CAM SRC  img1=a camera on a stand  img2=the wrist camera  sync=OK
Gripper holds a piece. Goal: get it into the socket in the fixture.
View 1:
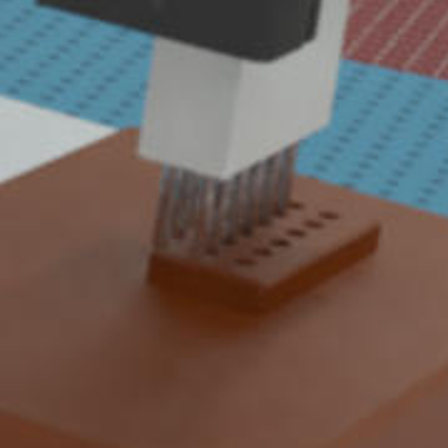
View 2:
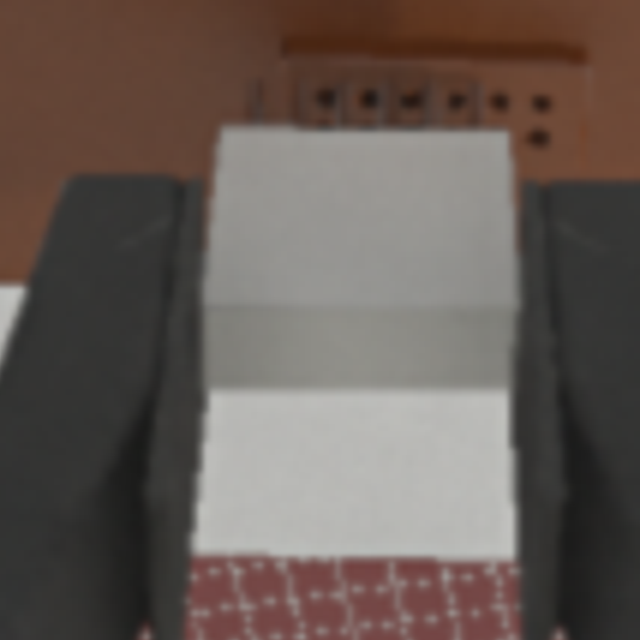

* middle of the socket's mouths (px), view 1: (269, 232)
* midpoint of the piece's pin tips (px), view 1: (221, 228)
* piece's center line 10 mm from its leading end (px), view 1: (238, 118)
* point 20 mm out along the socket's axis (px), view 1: (305, 12)
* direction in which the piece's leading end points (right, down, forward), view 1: [-0.13, 0.92, 0.38]
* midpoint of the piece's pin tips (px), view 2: (365, 104)
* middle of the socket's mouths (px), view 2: (432, 119)
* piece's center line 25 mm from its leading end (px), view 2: (360, 332)
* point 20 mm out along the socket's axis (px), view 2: (435, 296)
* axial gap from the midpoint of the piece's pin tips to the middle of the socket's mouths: 1.0 mm
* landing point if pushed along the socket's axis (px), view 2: (366, 95)
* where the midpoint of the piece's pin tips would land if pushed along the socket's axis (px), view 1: (219, 239)
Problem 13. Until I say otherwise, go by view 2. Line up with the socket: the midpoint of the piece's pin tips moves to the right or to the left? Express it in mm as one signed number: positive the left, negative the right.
-5.4
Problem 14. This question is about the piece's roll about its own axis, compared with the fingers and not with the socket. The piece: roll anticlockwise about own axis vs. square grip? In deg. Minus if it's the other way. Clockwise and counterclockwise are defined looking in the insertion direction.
0
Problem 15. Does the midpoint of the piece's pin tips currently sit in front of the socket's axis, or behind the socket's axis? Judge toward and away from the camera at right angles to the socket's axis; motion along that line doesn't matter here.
in front
